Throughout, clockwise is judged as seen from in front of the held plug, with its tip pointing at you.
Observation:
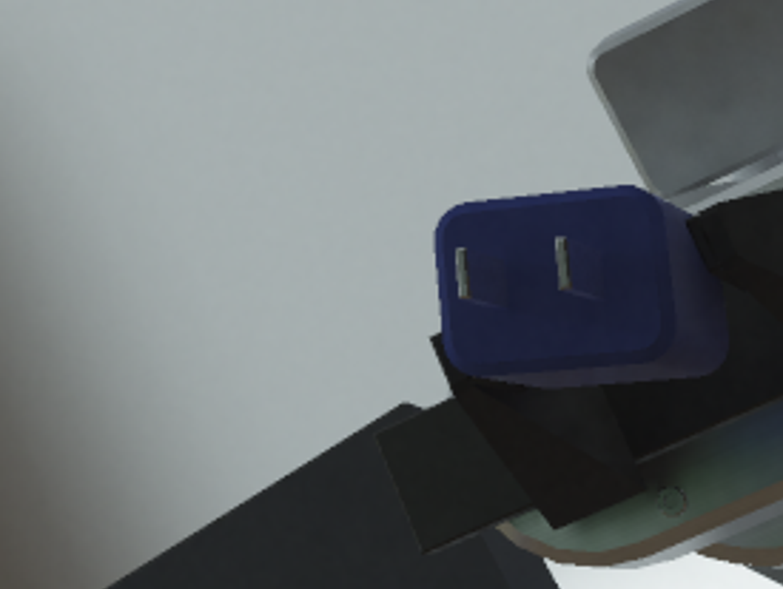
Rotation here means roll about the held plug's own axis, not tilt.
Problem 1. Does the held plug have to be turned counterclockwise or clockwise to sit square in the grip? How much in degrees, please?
Counterclockwise, 19.0 deg
